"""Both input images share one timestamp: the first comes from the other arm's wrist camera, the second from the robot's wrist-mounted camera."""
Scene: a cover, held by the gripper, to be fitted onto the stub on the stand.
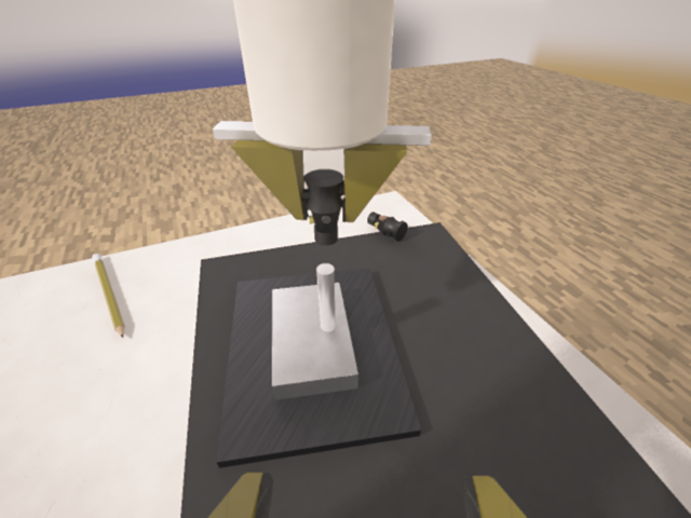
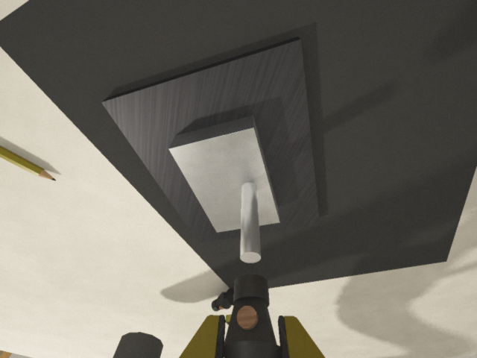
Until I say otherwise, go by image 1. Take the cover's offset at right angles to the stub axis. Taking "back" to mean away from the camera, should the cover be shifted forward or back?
forward
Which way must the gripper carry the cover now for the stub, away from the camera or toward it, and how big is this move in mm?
Toward the camera, 9.1 mm.
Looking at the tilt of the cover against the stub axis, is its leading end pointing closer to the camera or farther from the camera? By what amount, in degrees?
0°
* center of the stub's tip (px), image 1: [325, 269]
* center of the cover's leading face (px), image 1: [326, 238]
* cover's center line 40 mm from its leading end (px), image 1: [323, 182]
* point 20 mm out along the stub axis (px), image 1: [324, 244]
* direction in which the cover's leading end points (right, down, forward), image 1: [0.00, 0.78, 0.62]
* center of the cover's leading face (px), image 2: [251, 281]
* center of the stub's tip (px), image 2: [250, 257]
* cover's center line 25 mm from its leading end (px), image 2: [252, 347]
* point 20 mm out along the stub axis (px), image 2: [251, 295]
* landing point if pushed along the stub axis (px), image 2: [250, 248]
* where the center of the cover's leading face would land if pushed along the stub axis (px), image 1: [327, 260]
